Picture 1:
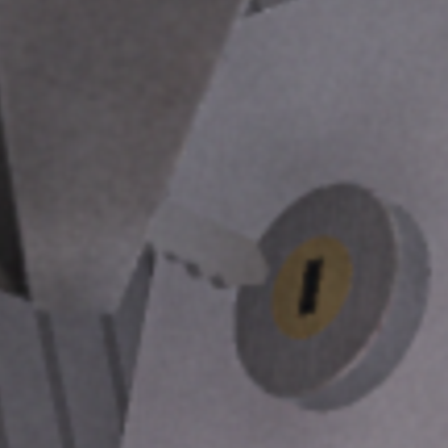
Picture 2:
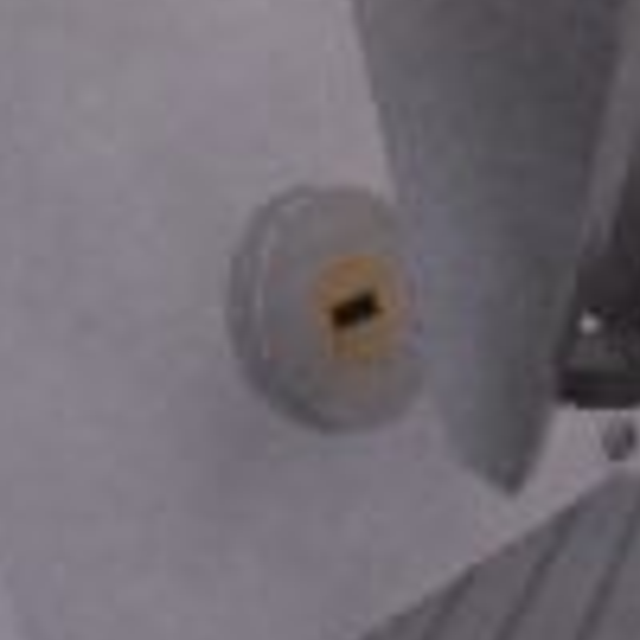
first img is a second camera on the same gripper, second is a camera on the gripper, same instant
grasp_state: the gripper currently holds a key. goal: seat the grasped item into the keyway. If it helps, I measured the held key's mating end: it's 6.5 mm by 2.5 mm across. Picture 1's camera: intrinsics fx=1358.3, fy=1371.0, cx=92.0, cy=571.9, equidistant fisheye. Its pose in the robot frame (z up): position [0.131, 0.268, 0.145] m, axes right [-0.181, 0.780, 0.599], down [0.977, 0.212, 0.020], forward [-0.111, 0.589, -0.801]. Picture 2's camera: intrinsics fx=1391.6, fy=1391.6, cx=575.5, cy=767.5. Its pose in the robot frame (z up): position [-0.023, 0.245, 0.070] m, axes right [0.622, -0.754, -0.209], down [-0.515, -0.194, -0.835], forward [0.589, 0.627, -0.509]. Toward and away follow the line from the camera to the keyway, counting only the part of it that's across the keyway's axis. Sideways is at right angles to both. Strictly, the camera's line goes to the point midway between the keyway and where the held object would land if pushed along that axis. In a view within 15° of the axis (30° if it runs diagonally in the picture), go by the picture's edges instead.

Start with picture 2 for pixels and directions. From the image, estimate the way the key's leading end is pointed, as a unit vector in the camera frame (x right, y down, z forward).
[-0.76, -0.23, 0.61]

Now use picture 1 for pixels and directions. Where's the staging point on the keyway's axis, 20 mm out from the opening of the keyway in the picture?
[180, 222]

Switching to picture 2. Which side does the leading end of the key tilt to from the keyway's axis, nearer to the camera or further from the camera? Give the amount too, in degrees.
nearer, 0.7°

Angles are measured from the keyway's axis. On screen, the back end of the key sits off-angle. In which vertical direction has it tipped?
Down

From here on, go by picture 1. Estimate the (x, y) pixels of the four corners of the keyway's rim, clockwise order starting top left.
[305, 260], [324, 257], [315, 313], [297, 316]

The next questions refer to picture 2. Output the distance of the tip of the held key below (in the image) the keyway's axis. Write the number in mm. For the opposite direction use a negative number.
4

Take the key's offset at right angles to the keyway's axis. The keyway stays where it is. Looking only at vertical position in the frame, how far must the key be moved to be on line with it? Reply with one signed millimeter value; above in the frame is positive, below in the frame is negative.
+4 mm

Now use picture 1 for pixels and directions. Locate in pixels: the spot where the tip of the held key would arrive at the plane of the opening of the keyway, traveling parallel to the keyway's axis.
[285, 289]

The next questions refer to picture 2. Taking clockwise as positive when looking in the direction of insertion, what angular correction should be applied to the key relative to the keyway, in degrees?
-11.3°

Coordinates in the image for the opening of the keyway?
[355, 311]

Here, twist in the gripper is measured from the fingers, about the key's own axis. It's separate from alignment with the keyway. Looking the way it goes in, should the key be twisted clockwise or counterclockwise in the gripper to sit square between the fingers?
It should be twisted counterclockwise in the gripper.

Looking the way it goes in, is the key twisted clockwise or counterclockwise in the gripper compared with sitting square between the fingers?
It's twisted clockwise in the gripper.

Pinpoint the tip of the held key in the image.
[389, 349]

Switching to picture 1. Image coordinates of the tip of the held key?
[259, 276]

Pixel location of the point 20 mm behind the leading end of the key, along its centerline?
[120, 213]

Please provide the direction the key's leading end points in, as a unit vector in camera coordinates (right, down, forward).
[0.80, 0.21, 0.56]

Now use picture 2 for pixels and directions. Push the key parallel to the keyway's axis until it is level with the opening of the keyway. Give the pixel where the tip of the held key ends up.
[364, 349]

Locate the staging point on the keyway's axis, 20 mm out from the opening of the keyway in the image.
[483, 308]

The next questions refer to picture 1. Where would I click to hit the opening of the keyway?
[310, 286]
